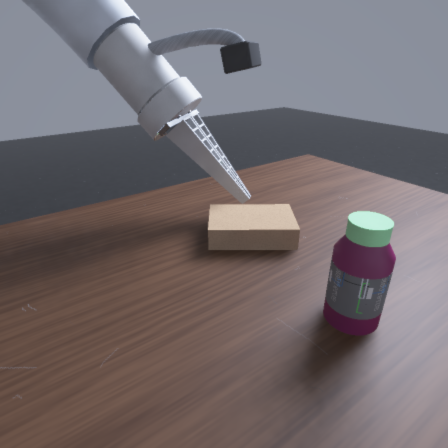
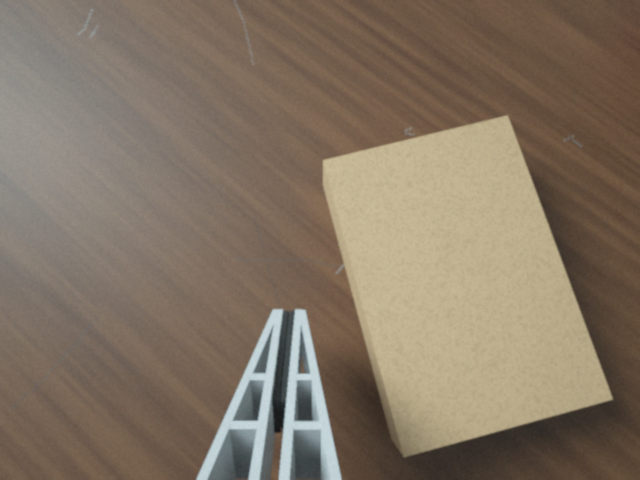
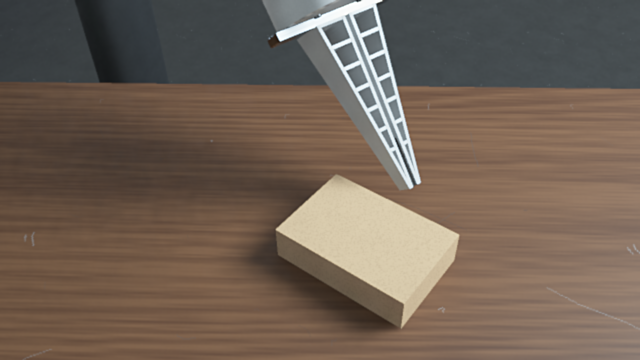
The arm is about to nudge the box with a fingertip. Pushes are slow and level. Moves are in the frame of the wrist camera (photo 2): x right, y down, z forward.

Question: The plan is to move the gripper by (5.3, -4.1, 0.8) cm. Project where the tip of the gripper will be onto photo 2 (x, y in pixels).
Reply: (453, 195)

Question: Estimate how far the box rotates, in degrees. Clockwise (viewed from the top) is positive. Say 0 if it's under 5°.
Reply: 31
